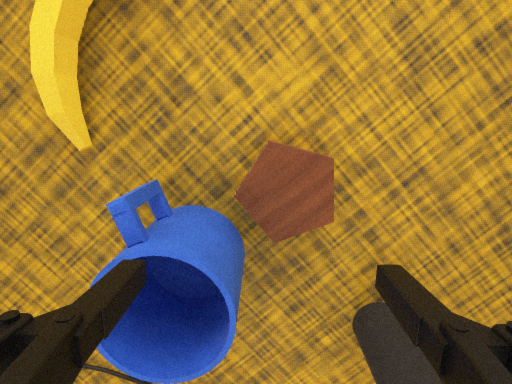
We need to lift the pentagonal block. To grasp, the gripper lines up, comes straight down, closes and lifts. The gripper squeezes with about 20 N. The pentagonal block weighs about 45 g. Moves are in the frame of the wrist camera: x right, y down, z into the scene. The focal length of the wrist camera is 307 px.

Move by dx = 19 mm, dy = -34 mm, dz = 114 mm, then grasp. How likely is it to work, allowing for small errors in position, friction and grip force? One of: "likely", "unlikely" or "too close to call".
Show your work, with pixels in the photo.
Open fingertips: (223, 189) and (342, 191)
Their height above the table: 6 mm
Way in: clear.
The fingers overlap it by 13 mm from their tips.
Width at the pads: 72 mm
Once gripped, the pads press on it head-on.
Weight: about 45 g
Center of mass: (287, 190), 4 mm horizontally from the middle of where it's gripped
The pads can hold that.
Answer: likely
